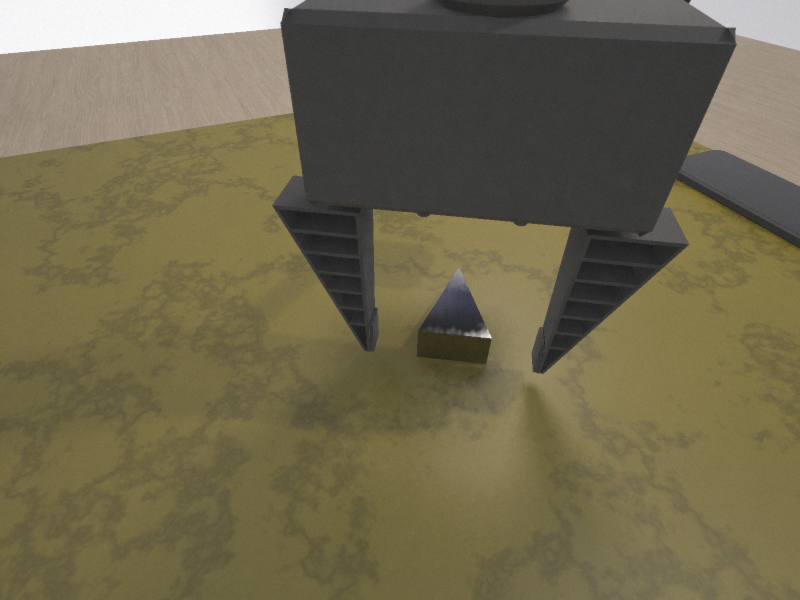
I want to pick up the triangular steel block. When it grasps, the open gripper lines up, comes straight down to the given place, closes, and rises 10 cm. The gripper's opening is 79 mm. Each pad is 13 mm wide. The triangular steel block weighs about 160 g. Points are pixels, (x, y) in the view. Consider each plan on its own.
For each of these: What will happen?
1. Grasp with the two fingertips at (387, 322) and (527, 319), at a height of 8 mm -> It's held firmly, and lifts cleanly.
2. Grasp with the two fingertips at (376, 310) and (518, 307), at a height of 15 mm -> It's held firmly, and lifts cleanly.
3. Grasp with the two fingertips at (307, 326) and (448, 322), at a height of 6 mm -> A finger hits the triangular steel block on the way in.
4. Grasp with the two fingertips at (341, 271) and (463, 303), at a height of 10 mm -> A finger hits the triangular steel block on the way in.
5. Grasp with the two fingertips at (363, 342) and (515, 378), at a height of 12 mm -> The fingers miss it, and close on air.
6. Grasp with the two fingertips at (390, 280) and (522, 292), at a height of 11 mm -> It's held firmly, and lifts cleanly.
